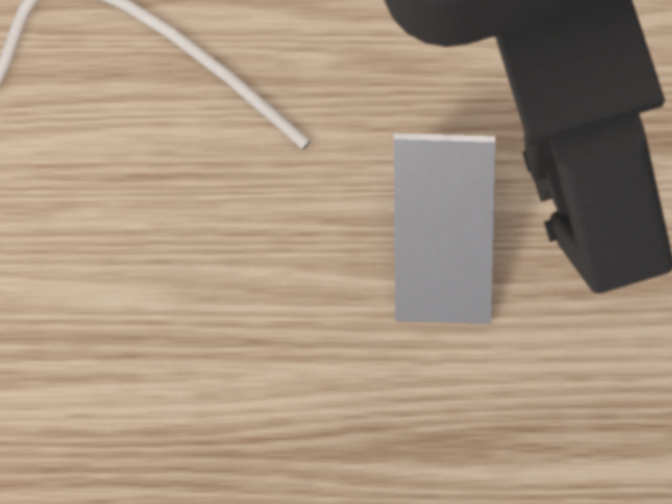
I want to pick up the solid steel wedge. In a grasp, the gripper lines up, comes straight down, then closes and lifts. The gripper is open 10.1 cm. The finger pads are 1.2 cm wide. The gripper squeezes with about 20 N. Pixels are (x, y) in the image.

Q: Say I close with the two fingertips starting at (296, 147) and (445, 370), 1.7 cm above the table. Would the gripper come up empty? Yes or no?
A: Yes
